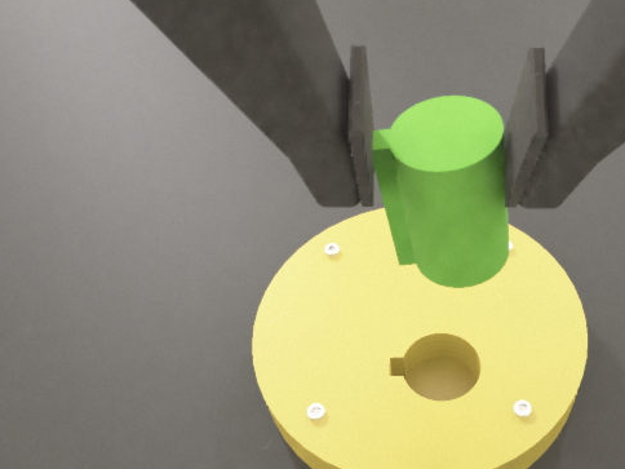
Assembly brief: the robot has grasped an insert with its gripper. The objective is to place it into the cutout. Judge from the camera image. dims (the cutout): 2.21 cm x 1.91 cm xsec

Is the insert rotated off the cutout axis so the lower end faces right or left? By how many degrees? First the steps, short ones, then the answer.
Lower end at [461, 250]
20 mm back along its center line: [451, 174]
If it were straight, that would be at [464, 174]
The difference has a component of 13.1 px left
At about 5.78 px/mm, that's 13.1 / 5.78 = 2.3 mm
Its upper end leans asin(2.3 / 20) = 7° that way, so its lower end points right
=> right, 7 degrees

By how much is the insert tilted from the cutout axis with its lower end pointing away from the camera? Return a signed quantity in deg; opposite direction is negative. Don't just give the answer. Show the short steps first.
If it were straight, the insert would be seen about 41° from end-on
It's seen about 41° from end-on
Its upper end leans 41 - 41 = 0°
=> 0

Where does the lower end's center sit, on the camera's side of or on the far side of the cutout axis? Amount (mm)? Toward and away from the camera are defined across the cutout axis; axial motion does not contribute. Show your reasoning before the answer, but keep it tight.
Lower end at [461, 250], cutout at [441, 365]
Gap along the axis ≈ 39.4 mm
Pushed straight in, it lands at [457, 355]
Its miss has a component of 10.4 px away from the camera
Scale that way ≈ 3.53 px/mm
Offset = 10.4 / 3.53 = 2.9 mm
=> far side, 2.9 mm

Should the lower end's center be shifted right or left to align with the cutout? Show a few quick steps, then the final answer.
Lower end at [461, 250], cutout at [441, 365]
Gap along the axis ≈ 39.4 mm
Pushed straight in, it lands at [457, 355]
Its miss has a component of 16.3 px right
Scale that way ≈ 4.12 px/mm
Offset = 16.3 / 4.12 = 4.0 mm
=> left

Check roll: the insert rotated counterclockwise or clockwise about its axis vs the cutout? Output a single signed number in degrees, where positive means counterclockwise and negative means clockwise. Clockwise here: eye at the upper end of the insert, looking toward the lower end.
0

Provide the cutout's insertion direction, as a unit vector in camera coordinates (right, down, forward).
[0.04, 0.60, 0.80]

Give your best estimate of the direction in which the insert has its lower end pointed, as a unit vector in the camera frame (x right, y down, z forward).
[0.15, 0.60, 0.79]

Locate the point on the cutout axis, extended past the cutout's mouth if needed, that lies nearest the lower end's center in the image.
[441, 261]
